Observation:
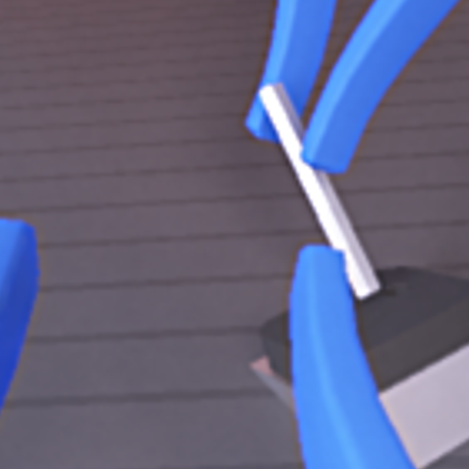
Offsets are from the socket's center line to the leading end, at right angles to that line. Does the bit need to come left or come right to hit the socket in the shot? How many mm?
Right, 8.0 mm

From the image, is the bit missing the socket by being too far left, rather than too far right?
Yes

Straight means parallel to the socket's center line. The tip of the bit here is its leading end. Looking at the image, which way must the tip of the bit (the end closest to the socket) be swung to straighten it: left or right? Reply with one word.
left

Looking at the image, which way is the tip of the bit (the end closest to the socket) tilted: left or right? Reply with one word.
right

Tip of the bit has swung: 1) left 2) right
2

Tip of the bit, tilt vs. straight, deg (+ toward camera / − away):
18°

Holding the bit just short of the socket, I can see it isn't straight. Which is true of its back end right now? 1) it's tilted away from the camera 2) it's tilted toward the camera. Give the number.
1

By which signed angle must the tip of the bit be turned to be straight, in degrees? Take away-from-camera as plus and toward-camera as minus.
+18°
